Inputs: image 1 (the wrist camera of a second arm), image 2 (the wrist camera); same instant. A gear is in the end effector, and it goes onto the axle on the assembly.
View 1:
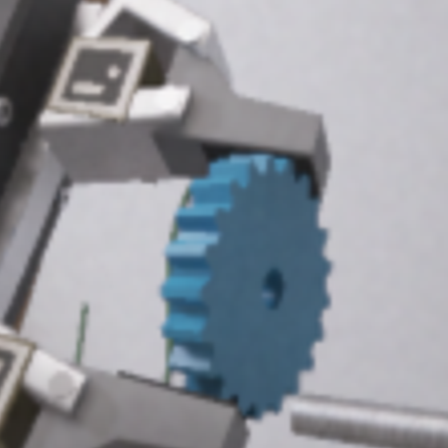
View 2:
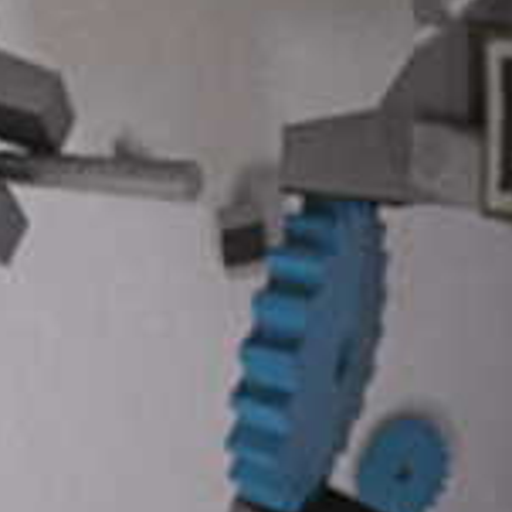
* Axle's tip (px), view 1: [300, 413]
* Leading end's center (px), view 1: [273, 288]
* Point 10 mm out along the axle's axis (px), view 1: [242, 404]
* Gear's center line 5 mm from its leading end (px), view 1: [248, 287]
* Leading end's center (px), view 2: [296, 347]
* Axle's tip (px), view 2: [194, 182]
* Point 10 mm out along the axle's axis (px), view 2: [255, 186]
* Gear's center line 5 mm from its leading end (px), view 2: [327, 354]
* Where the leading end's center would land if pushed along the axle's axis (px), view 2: [203, 327]
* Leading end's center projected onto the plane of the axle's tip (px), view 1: [360, 292]
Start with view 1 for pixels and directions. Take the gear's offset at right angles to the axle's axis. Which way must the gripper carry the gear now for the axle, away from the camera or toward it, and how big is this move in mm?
Toward the camera, 14 mm.
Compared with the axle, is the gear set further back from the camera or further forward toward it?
Further back
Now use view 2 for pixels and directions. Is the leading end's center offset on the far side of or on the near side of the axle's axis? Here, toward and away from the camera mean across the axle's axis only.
Far side
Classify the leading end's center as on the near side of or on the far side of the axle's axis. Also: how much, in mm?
Far side, 11 mm
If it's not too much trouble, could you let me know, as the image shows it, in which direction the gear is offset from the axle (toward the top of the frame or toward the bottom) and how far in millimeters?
Toward the bottom of the frame, 20 mm
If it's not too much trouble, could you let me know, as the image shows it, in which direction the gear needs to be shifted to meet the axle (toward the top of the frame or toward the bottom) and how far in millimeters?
Toward the top of the frame, 20 mm
